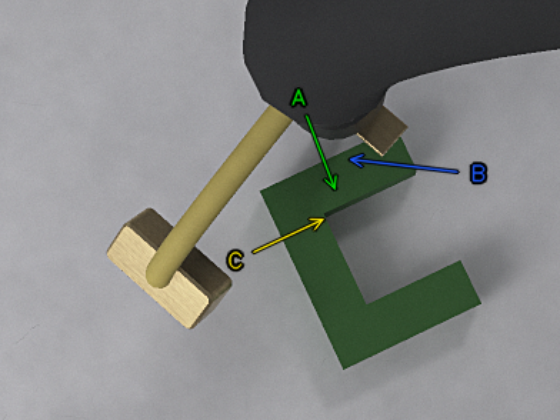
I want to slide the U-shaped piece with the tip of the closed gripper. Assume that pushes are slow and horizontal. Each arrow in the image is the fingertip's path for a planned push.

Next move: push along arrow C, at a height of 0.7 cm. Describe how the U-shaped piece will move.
It slides, and turns clockwise by about 20° (seen from above).

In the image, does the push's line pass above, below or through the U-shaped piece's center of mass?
Above it

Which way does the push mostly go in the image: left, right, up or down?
right

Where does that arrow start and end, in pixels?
From [253, 252] to [322, 219]
